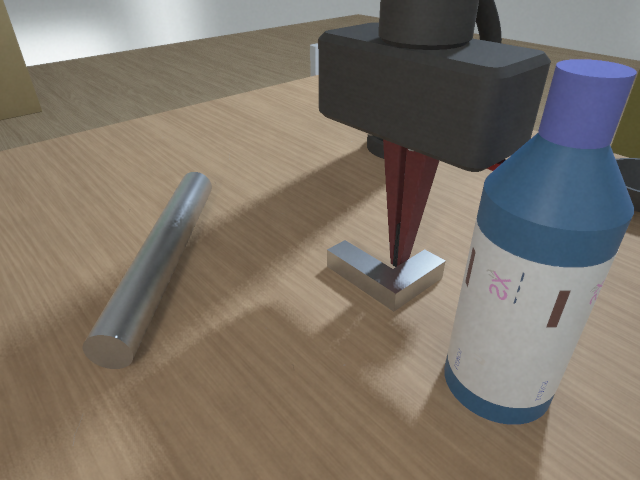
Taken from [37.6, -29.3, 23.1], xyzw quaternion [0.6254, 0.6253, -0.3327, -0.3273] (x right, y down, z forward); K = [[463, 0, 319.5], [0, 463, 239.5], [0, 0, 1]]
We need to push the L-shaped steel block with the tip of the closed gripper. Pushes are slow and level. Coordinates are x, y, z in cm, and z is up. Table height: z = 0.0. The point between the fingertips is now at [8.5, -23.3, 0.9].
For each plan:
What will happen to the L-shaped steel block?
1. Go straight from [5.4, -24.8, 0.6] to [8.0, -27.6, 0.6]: It slides, and turns counterclockwise by about 20° (seen from above).
